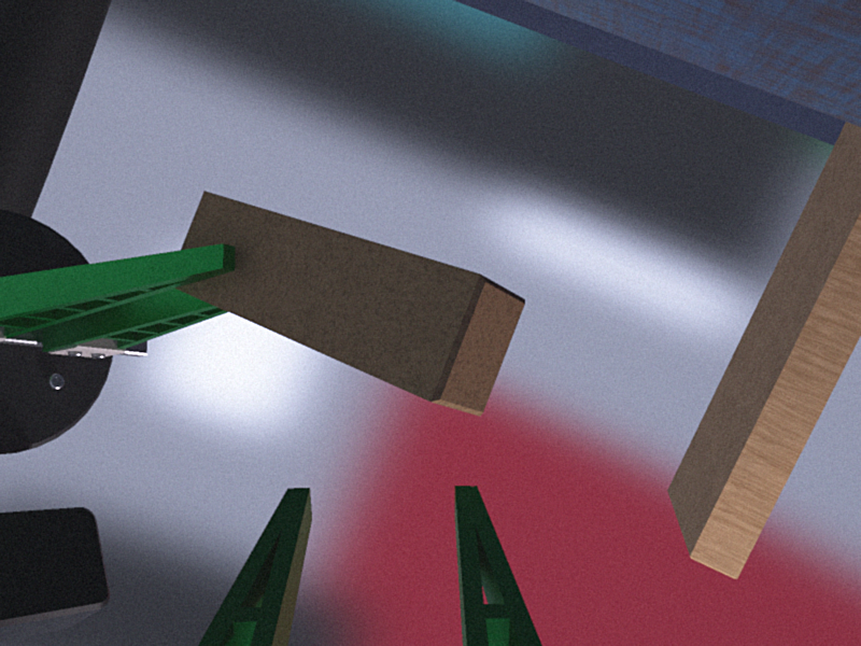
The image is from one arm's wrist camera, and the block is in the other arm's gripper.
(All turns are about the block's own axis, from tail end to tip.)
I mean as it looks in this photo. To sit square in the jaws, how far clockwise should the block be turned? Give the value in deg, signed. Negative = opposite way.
-7
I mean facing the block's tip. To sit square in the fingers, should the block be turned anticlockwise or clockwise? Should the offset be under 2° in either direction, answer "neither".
anticlockwise
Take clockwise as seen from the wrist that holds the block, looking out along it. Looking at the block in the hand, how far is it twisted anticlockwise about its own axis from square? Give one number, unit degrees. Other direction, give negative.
7
